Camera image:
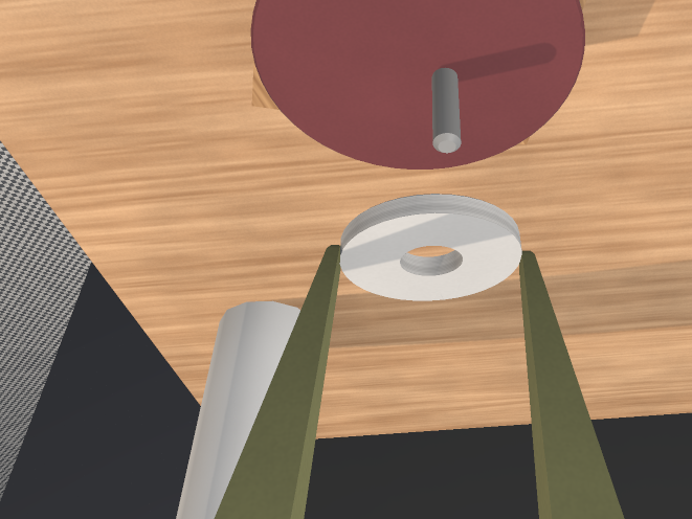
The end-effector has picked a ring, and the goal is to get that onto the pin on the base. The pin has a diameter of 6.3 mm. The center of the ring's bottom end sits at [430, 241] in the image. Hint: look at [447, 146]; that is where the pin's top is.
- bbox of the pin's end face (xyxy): [438, 140, 456, 153]
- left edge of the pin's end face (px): [438, 146]
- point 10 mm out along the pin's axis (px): [448, 180]
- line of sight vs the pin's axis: 45 deg
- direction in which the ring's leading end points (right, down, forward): [-0.06, -0.80, 0.59]
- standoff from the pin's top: 28 mm
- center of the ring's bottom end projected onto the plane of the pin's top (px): [429, 140]

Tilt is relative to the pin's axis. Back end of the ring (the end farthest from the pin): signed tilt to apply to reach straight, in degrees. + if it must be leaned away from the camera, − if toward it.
-8°

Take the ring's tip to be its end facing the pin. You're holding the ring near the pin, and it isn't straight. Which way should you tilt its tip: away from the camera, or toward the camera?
away

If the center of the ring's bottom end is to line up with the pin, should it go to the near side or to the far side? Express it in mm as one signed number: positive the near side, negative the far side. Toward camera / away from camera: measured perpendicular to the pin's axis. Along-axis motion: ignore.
-2

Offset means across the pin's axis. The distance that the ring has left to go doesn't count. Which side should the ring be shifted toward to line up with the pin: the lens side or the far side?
the far side

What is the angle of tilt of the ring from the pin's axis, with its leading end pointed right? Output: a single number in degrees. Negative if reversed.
-2

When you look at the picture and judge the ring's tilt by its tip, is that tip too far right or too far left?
The tip is too far left.

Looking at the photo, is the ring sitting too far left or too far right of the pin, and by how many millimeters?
Too far left, 4 mm
